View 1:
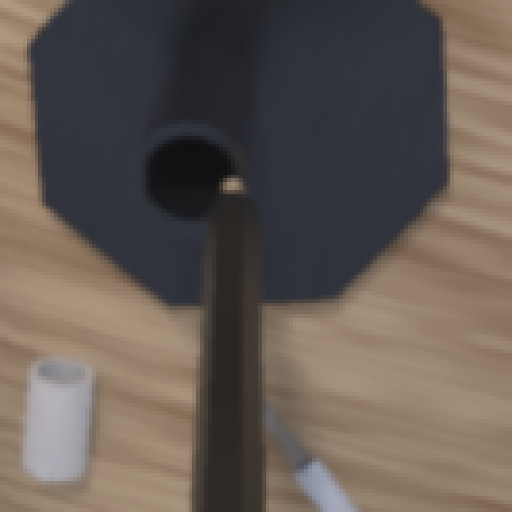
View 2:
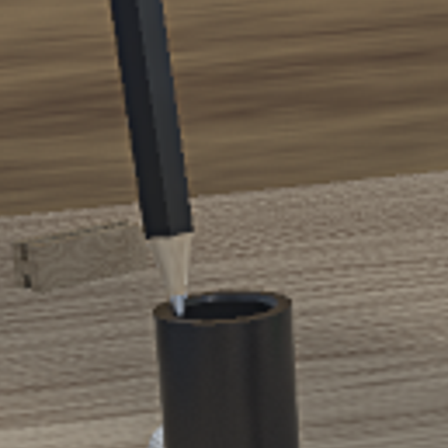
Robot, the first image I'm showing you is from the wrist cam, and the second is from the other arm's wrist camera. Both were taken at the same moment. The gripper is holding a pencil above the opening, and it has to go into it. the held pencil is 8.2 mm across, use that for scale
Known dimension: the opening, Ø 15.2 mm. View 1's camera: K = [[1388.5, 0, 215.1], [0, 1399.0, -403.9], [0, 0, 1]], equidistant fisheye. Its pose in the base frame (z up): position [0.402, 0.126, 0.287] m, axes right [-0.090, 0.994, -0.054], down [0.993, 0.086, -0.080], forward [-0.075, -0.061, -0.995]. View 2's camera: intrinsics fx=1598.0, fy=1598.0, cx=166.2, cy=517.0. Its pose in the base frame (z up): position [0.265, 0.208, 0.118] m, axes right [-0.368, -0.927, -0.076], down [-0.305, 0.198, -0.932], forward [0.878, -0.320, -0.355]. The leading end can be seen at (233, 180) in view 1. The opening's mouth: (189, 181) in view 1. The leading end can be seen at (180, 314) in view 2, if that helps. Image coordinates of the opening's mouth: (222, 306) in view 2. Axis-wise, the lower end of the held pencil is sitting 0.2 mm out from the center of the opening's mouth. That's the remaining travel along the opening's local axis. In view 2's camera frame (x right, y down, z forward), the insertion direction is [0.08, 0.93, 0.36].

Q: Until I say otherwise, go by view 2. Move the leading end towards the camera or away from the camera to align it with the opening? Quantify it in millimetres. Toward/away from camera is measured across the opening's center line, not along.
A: Away, 4 mm

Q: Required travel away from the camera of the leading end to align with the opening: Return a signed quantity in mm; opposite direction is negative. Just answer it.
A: 4

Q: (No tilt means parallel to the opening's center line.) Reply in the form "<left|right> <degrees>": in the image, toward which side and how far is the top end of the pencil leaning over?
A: left 4

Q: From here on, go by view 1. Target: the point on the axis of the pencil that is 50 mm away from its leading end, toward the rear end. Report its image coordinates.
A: (231, 325)

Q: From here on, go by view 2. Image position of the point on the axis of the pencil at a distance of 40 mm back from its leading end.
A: (140, 34)

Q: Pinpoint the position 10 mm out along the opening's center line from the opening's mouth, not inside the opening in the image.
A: (218, 240)

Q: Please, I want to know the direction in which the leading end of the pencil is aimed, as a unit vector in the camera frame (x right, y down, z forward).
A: [0.14, 0.94, 0.30]

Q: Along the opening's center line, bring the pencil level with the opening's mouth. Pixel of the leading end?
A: (180, 315)

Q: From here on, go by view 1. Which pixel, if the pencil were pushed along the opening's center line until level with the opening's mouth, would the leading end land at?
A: (233, 179)
